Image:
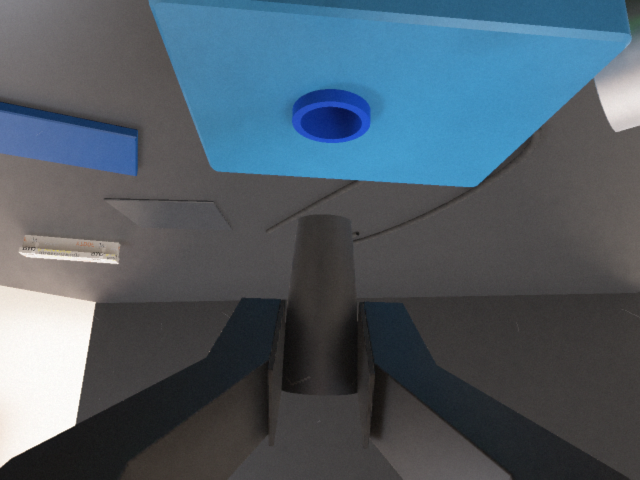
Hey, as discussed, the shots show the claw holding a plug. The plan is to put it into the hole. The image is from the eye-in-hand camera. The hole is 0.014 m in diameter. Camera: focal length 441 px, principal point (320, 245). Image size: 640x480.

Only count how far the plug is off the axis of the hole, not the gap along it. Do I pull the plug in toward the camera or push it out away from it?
Push it out away from the camera, 5.6 mm.

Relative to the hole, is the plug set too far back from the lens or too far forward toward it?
Too far forward toward the lens, 5.6 mm.

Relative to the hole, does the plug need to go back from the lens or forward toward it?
Back from the lens, 5.6 mm.

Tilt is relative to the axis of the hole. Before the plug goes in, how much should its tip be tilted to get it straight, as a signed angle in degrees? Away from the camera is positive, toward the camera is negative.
+3°

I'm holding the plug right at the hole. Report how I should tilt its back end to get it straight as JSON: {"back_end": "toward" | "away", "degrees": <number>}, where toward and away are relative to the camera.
{"back_end": "toward", "degrees": 3}

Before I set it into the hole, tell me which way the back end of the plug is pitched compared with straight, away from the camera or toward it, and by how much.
Away from the camera by 3°

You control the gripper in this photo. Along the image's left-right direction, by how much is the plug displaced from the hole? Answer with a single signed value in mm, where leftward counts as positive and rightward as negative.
+0.8 mm
